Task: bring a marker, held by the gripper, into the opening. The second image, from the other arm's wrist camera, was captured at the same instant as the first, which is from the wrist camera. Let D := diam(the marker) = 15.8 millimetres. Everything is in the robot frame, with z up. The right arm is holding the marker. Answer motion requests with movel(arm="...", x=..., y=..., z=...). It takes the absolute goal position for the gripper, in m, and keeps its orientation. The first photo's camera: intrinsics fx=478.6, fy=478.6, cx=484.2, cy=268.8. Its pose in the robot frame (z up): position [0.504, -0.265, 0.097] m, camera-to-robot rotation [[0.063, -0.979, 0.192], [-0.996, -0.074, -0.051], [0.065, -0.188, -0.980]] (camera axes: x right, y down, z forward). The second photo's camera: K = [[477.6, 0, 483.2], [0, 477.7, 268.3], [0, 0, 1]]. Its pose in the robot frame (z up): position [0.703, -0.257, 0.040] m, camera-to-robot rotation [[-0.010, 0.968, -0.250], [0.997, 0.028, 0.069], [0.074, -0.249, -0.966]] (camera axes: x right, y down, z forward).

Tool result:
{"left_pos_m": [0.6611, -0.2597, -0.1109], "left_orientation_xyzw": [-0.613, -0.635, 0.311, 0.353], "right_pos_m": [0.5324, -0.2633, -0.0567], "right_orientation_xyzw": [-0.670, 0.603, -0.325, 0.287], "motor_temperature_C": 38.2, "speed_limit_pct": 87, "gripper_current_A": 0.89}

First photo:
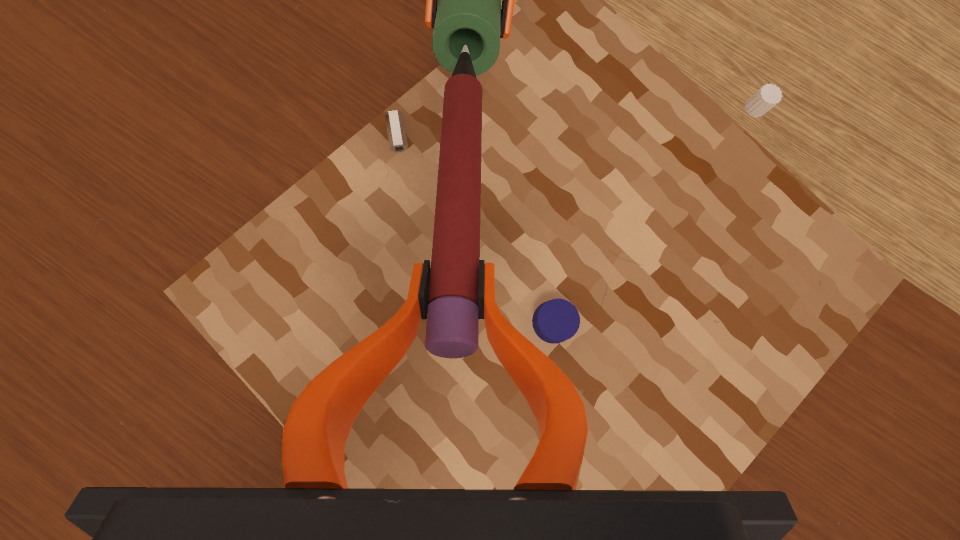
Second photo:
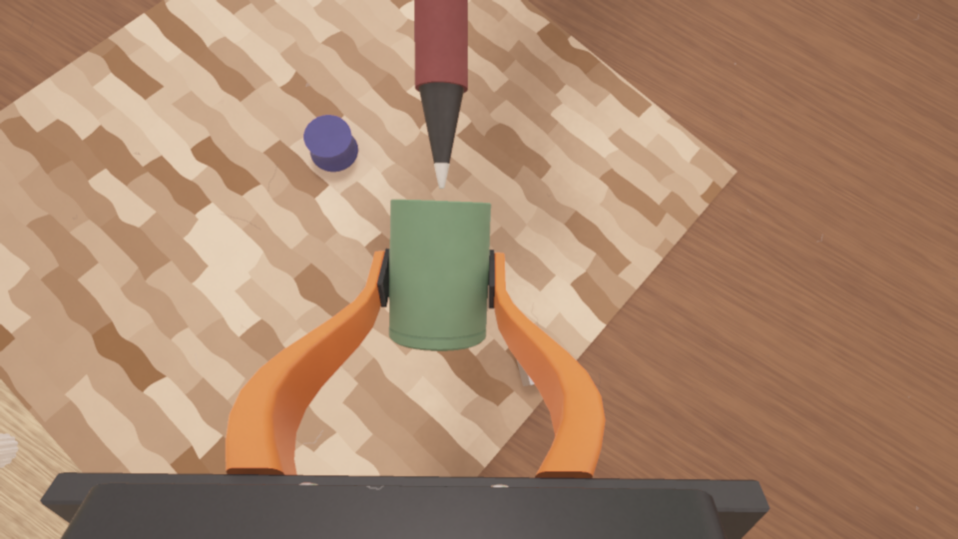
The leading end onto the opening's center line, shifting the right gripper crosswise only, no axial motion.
movel(arm="right", x=0.5314, y=-0.2634, z=-0.0593)

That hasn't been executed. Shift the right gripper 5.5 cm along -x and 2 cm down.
movel(arm="right", x=0.4774, y=-0.2633, z=-0.0767)
